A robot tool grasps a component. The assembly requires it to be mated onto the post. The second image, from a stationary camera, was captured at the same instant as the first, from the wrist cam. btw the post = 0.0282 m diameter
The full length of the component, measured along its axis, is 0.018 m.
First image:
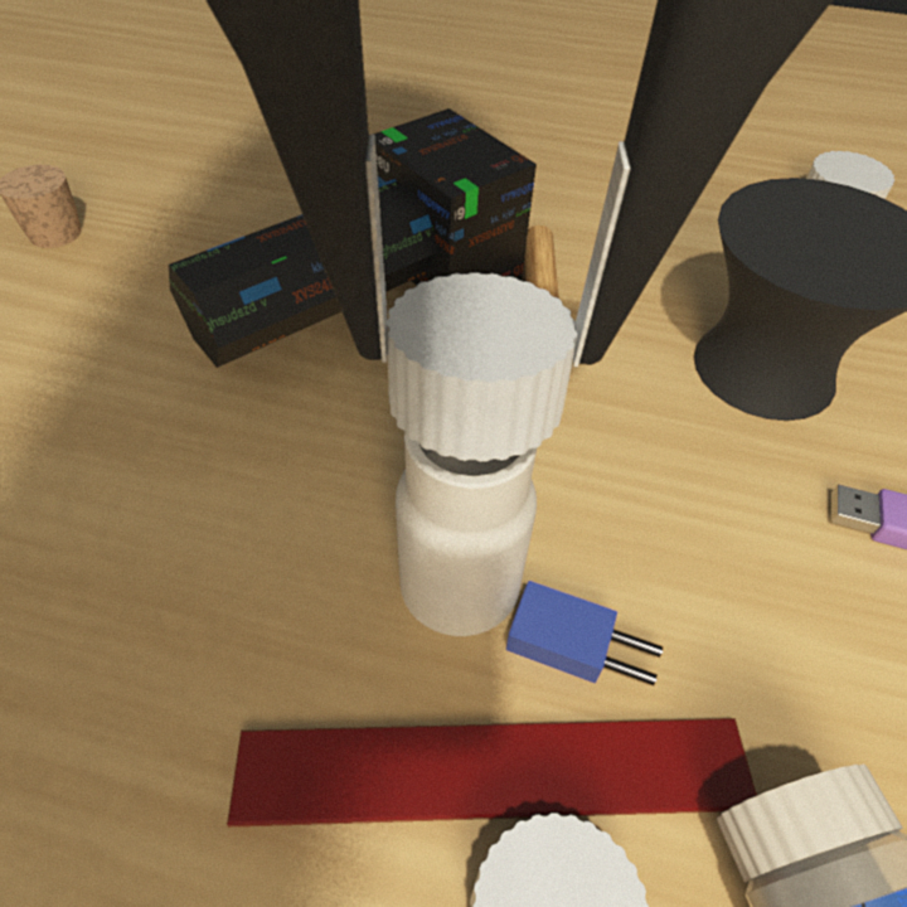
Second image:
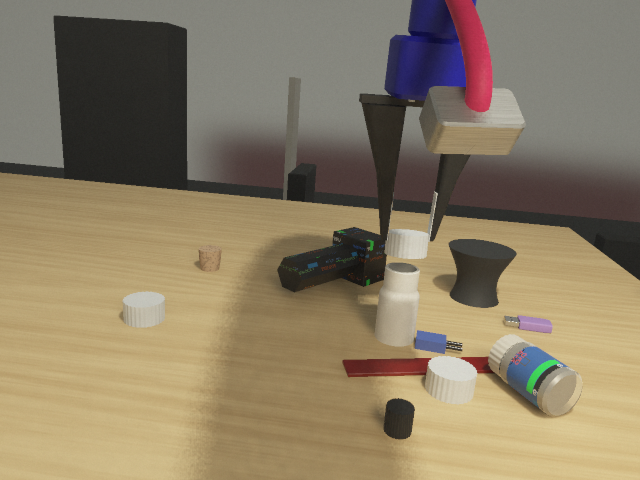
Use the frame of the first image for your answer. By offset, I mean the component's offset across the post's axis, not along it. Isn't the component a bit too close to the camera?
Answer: Yes

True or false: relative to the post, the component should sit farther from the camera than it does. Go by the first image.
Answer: True

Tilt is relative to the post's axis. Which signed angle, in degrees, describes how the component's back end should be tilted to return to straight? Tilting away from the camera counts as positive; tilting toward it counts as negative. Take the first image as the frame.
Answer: -6.5°

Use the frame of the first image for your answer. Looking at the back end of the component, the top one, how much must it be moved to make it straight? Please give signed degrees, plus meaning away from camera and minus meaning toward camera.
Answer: -6.5°

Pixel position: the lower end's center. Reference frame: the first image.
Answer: x=476, y=400

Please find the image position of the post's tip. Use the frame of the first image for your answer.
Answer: x=471, y=432

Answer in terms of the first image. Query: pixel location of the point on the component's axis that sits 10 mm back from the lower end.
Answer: x=479, y=358

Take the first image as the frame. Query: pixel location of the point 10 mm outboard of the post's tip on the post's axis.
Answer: x=474, y=399

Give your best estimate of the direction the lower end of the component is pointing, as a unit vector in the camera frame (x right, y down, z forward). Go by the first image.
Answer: [-0.04, 0.71, 0.71]

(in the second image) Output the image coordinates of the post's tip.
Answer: x=402, y=267

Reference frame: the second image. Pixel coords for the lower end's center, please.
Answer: x=405, y=254

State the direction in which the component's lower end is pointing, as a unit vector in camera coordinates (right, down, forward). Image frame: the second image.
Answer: [-0.06, 0.98, 0.18]

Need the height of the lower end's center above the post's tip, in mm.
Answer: 12.3 mm

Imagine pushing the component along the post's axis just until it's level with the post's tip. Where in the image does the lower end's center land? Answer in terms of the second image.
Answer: x=403, y=268

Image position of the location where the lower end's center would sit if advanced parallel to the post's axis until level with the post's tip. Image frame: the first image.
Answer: x=472, y=441
